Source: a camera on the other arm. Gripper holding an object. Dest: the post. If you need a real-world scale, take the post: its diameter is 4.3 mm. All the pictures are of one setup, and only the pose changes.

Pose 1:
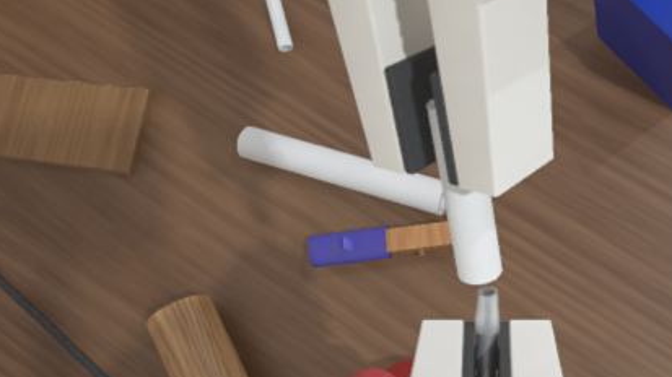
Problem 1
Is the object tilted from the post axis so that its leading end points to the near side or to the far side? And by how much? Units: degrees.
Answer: far side, 4.8°
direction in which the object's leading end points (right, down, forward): [0.14, 0.88, 0.45]

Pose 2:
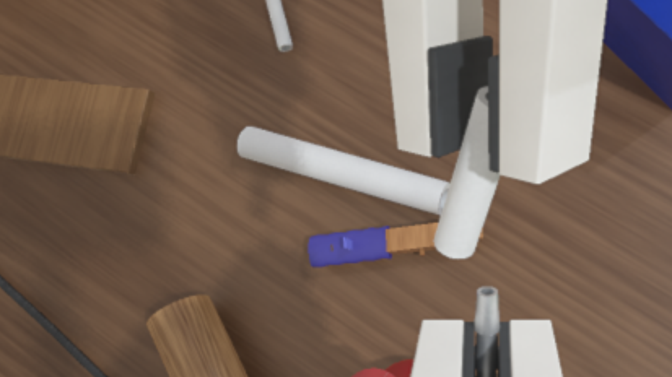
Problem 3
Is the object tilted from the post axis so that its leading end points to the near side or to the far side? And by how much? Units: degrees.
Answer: far side, 15.9°
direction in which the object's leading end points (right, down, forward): [-0.26, 0.76, 0.60]

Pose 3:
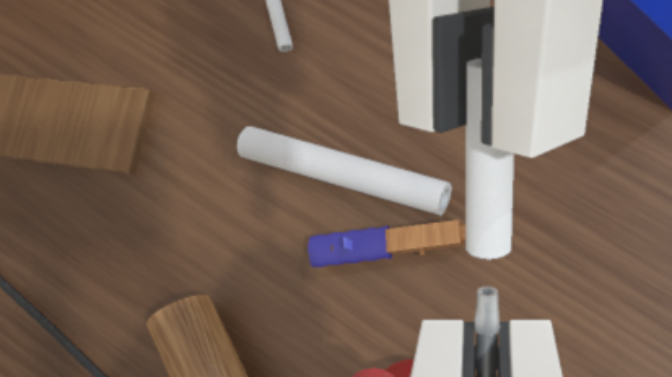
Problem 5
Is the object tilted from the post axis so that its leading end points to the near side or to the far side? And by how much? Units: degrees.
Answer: 0.0°
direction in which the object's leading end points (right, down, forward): [-0.01, 0.92, 0.38]

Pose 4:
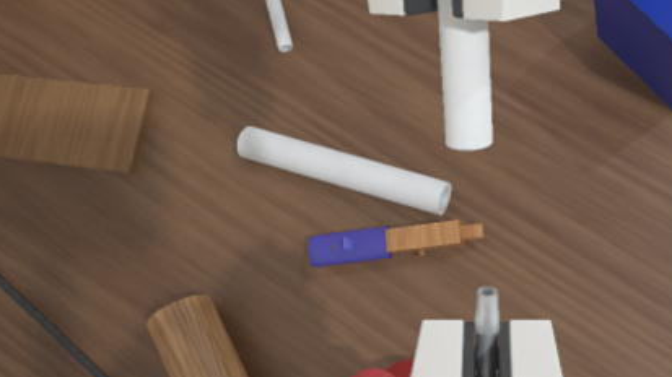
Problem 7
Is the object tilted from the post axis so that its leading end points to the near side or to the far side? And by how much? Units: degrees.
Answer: near side, 2.1°
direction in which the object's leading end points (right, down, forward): [0.04, 0.94, 0.35]

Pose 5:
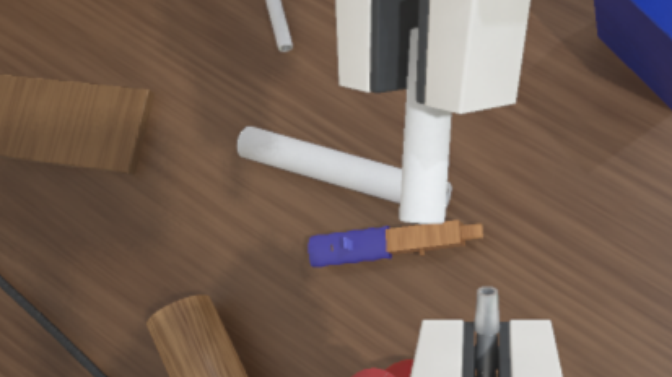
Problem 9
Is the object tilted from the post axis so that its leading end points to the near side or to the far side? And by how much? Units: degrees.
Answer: near side, 19.8°
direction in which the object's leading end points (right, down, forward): [-0.07, 1.00, 0.05]

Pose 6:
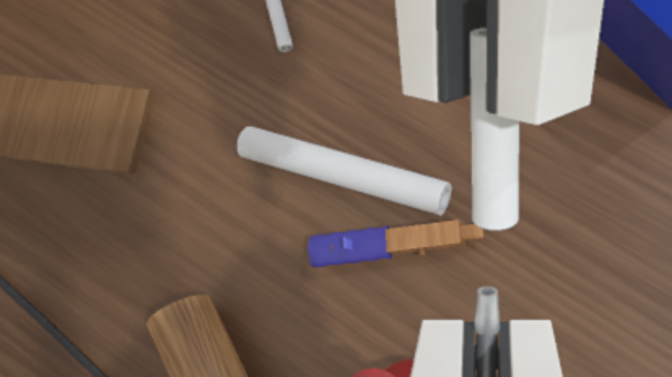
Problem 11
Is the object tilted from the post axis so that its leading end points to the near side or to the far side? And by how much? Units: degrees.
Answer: far side, 1.8°
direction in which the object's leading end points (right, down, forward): [0.01, 0.91, 0.41]

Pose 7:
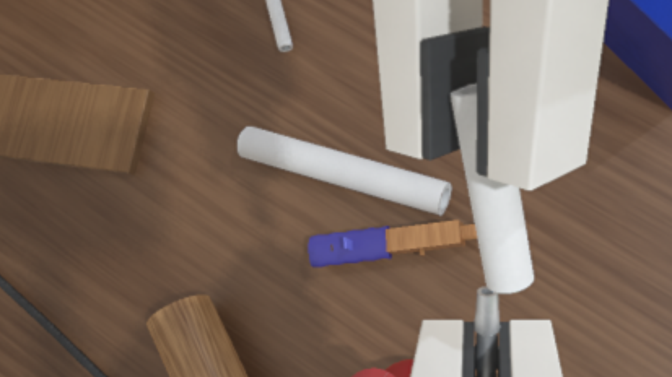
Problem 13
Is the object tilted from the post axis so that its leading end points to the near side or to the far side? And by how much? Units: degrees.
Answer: near side, 1.7°
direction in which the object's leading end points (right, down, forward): [0.17, 0.92, 0.35]

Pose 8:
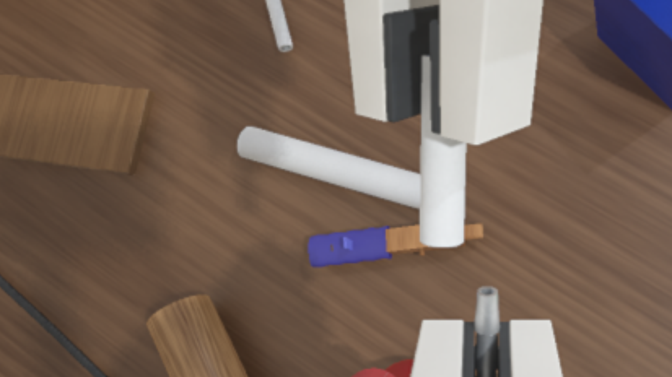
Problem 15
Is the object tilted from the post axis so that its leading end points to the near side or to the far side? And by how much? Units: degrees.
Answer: near side, 11.2°
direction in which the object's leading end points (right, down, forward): [-0.03, 0.98, 0.20]
